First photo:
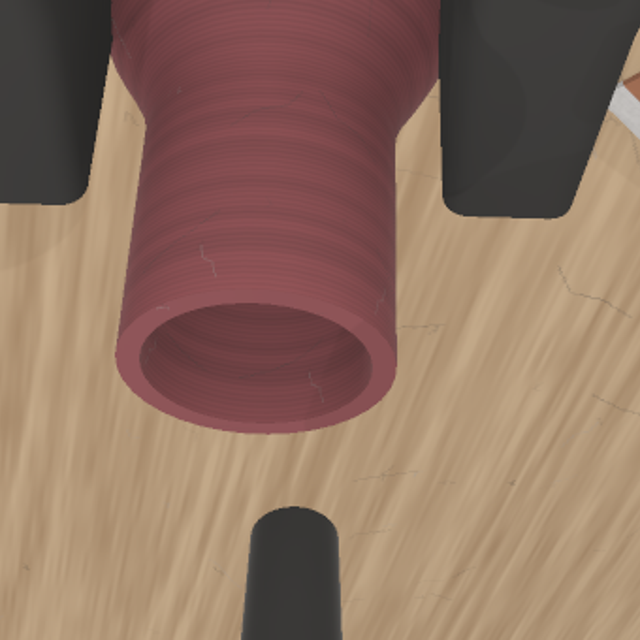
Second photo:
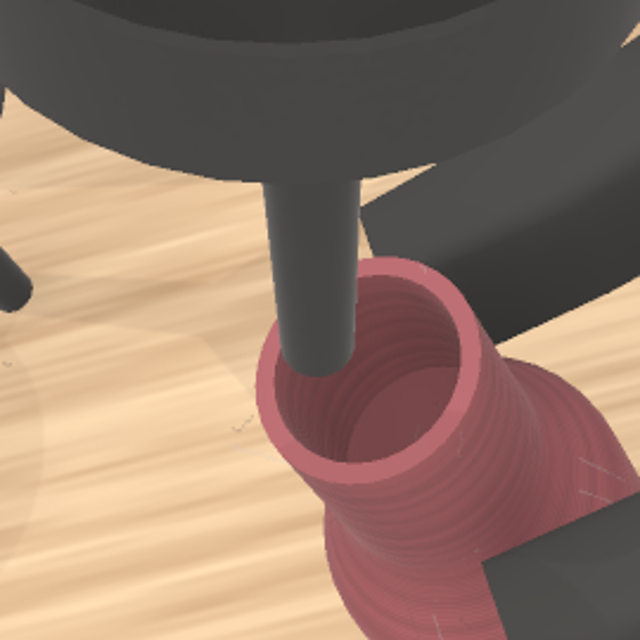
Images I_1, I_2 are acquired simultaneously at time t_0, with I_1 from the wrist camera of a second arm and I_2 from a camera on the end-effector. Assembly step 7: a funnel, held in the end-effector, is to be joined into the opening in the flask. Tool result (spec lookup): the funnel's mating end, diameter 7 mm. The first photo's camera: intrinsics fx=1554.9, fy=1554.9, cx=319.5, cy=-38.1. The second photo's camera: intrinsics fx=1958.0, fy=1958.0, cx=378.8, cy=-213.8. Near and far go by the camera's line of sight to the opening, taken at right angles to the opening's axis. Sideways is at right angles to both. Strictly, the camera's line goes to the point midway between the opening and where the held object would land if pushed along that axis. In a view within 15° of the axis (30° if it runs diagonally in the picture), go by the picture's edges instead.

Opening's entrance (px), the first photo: [255, 366]
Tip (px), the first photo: [294, 538]
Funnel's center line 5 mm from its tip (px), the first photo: [292, 603]
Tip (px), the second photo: [317, 343]
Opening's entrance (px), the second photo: [366, 366]
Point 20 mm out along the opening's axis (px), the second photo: [280, 251]
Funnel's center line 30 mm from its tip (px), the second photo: [308, 101]
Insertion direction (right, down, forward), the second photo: [0.31, 0.63, 0.71]
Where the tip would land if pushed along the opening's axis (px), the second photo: [365, 405]
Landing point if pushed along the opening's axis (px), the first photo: [301, 375]
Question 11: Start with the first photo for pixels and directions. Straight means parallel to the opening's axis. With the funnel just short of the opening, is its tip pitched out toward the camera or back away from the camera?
Back away from the camera
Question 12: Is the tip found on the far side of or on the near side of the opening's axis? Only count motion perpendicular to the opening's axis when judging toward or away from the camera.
Far side
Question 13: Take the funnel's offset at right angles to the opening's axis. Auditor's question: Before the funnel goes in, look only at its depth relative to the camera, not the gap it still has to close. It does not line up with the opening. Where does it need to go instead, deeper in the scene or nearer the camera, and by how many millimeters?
Nearer the camera, 0.9 mm
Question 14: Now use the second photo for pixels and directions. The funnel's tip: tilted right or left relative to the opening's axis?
Left
